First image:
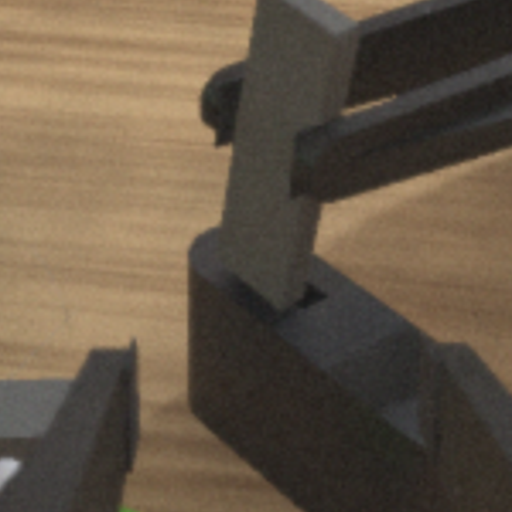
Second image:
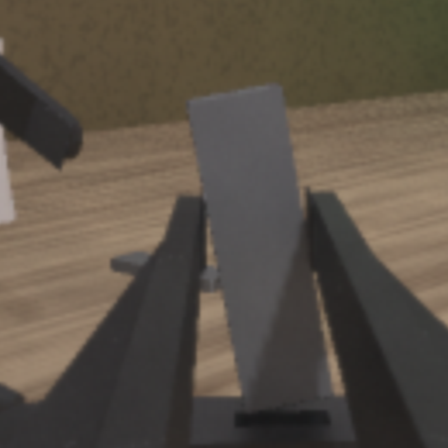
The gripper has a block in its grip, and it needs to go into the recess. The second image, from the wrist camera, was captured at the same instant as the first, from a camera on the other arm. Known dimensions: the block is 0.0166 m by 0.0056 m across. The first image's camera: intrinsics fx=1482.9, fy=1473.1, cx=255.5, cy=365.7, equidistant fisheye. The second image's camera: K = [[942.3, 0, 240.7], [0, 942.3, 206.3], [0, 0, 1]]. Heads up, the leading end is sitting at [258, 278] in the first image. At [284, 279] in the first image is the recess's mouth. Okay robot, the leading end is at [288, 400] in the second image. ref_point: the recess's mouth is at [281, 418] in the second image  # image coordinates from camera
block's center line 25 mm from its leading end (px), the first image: [278, 170]
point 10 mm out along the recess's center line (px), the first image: [286, 233]
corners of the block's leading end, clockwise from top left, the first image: [215, 258], [237, 246], [302, 299], [280, 312]
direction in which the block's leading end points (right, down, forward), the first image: [-0.13, 0.68, 0.73]
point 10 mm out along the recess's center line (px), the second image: [281, 366]
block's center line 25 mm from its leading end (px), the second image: [265, 273]
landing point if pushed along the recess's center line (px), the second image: [288, 407]
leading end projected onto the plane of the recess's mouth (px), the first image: [258, 285]
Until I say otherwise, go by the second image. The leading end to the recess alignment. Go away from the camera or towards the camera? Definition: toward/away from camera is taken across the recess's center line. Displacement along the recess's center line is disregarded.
towards
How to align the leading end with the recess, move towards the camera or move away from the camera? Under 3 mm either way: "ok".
towards
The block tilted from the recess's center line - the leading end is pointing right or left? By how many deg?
9° right
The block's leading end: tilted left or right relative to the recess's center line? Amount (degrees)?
9° right
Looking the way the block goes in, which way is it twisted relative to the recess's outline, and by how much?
Counterclockwise, 5°
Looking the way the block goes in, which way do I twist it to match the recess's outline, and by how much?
Clockwise, 5°
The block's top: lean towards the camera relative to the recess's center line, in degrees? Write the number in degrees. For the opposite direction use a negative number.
1
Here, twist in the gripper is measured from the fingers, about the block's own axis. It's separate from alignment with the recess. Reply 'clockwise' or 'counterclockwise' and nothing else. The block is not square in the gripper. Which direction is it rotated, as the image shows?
counterclockwise
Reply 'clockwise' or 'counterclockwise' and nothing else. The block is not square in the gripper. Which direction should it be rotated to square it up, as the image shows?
clockwise
